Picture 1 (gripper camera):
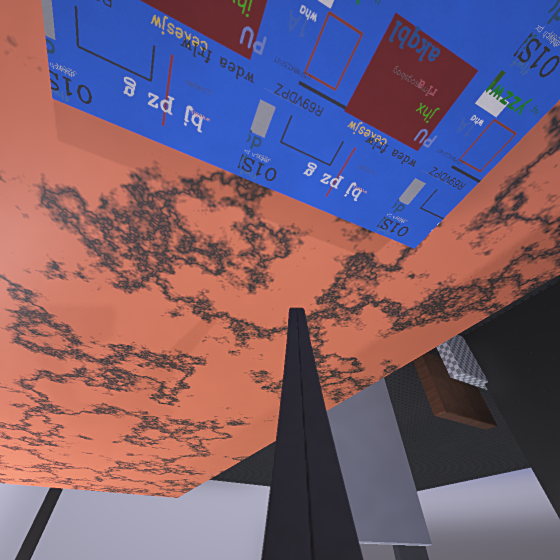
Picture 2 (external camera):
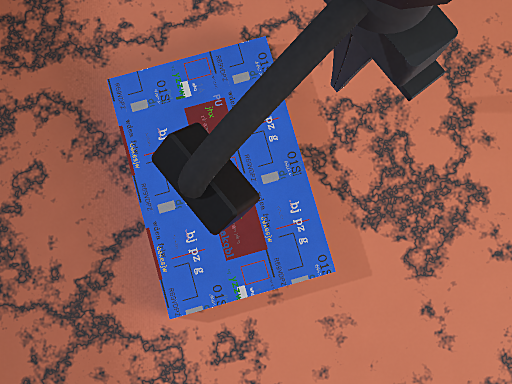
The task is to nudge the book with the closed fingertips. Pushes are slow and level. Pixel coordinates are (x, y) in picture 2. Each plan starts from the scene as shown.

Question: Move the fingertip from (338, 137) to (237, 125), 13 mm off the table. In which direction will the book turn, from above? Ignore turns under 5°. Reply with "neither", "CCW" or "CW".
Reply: CCW

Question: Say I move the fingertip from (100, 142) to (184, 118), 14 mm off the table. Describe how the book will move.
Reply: It slides, and turns clockwise by about 20° (seen from above).

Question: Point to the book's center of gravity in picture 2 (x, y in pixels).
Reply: (219, 175)

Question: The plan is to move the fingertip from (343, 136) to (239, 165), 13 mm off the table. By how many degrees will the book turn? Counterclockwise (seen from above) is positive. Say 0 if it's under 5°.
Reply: 0

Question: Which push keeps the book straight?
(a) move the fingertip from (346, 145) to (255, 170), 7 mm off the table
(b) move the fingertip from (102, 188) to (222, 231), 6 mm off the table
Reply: (a)

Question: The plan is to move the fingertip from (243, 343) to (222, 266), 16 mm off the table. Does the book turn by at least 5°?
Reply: No.
